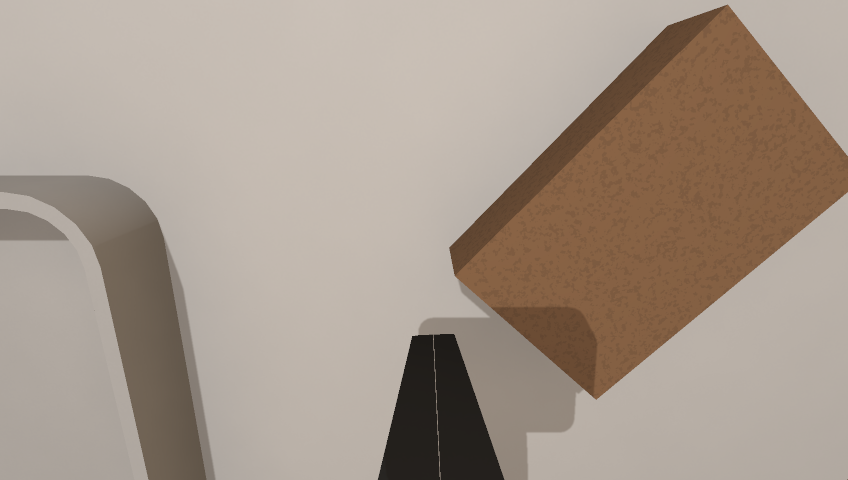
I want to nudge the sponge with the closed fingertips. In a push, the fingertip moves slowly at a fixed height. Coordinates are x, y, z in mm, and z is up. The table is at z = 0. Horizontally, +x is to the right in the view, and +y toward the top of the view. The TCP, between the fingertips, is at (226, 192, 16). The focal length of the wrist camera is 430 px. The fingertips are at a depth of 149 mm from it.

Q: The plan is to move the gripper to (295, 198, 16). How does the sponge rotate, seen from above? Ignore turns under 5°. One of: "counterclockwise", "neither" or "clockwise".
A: counterclockwise

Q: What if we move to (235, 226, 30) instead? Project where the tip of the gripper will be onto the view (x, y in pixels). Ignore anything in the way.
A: (464, 260)

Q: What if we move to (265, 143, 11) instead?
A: (530, 444)

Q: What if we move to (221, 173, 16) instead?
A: (417, 387)

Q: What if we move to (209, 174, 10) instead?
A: (386, 373)

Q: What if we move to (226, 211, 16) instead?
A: (433, 287)

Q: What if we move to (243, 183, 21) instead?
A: (482, 368)
